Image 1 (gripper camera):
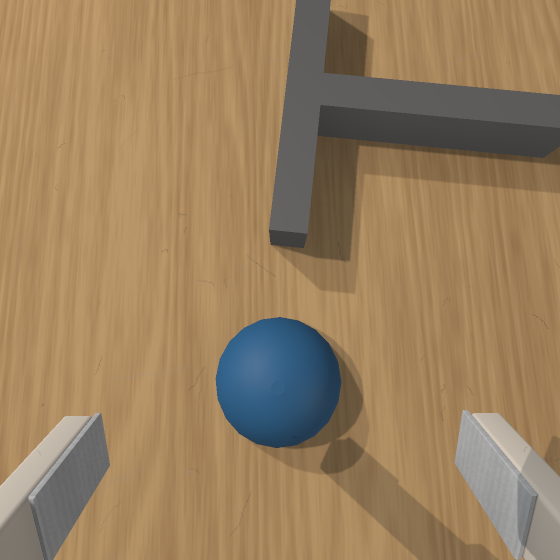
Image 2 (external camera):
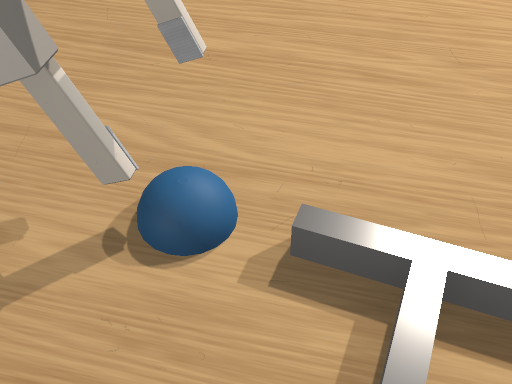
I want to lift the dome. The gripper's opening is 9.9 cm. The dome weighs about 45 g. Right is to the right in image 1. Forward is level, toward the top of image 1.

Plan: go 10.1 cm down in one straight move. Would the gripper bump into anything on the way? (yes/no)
yes
